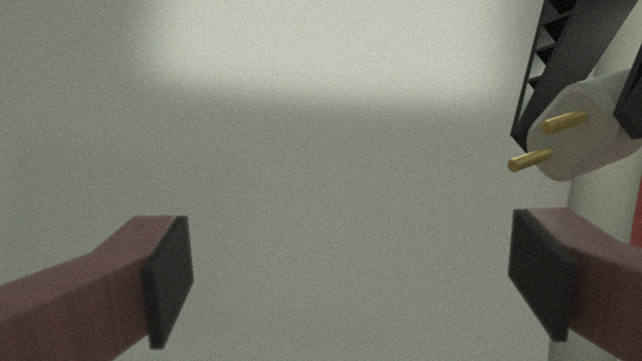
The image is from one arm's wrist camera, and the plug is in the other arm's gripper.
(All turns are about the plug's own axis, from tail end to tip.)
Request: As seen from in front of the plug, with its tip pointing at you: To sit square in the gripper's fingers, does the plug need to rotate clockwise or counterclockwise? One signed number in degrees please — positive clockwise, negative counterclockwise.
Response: 31
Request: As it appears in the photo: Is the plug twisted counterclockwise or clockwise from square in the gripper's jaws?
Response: counterclockwise
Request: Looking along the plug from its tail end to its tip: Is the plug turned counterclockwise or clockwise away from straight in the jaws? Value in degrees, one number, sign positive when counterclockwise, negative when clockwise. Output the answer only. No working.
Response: -31
